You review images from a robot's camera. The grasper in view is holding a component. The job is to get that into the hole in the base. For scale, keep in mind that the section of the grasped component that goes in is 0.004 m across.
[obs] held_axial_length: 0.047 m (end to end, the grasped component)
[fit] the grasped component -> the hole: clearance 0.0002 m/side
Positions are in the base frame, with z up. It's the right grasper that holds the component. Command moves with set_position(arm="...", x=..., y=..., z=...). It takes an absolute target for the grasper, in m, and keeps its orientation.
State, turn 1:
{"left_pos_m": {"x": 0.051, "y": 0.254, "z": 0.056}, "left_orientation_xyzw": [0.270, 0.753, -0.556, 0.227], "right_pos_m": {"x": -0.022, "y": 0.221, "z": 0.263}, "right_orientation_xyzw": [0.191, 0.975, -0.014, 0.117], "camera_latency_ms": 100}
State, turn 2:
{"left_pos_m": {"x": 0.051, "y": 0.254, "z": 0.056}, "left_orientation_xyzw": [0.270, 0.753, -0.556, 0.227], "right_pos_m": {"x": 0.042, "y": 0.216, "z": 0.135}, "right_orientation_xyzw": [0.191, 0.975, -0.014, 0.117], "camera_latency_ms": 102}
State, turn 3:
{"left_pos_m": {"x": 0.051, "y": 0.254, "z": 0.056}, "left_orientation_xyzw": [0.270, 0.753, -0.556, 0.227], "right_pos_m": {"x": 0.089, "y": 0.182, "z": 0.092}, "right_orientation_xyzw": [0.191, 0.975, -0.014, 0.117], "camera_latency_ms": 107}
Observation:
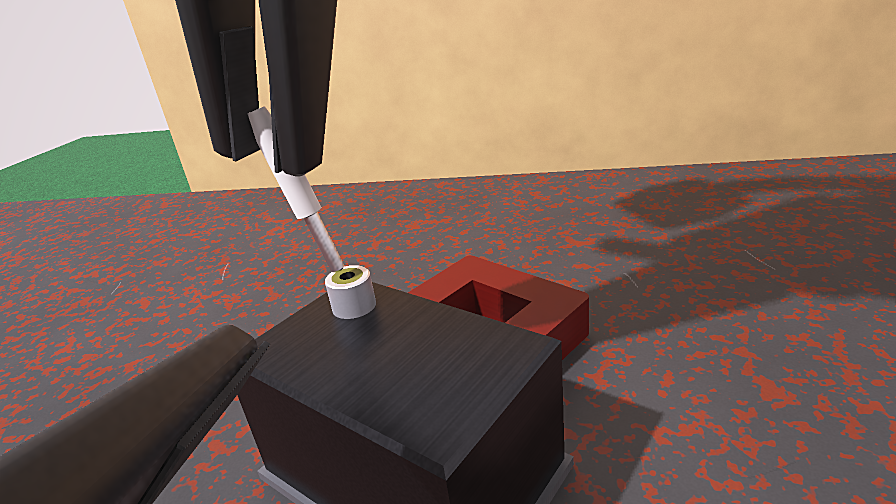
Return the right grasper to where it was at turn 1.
set_position(arm="right", x=-0.022, y=0.221, z=0.263)
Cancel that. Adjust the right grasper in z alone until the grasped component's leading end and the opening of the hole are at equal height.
set_position(arm="right", x=0.089, y=0.182, z=0.089)
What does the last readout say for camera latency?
107 ms
